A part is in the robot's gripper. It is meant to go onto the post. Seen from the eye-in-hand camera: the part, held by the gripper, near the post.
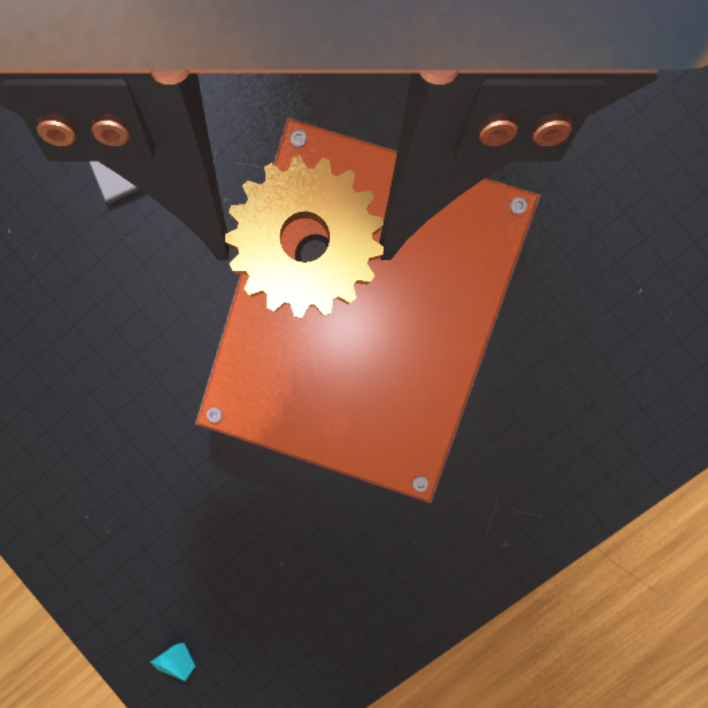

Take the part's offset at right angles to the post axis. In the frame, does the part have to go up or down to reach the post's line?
It has to go down in the frame.
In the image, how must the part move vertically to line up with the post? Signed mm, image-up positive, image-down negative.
-1.5 mm
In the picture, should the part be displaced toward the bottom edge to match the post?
Yes
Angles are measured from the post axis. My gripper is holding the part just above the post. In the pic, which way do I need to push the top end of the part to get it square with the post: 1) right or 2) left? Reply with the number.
2
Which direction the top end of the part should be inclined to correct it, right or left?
It should be inclined to the left.
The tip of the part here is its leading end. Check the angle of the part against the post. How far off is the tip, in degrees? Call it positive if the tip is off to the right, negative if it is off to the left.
-5°
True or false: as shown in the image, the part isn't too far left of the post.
False
